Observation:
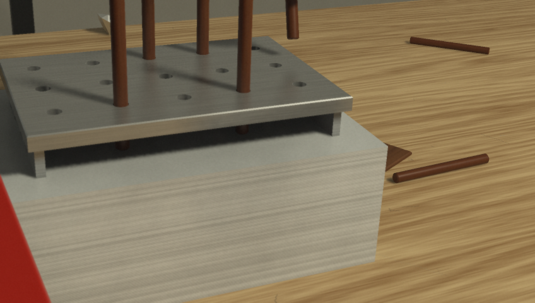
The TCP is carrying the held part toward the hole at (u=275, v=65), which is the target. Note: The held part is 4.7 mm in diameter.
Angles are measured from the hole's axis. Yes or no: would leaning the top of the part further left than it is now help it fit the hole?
no
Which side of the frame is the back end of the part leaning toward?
Left
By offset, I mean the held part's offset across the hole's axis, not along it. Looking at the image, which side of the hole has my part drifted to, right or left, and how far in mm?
Right, 6 mm
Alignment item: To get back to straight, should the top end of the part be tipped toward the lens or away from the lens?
The top end should be tipped 20.7° toward the lens.
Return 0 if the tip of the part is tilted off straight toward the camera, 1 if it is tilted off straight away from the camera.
0
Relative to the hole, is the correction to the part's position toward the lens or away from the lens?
Toward the lens
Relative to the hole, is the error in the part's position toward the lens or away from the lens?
Away from the lens
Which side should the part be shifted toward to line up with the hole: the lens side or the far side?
the lens side
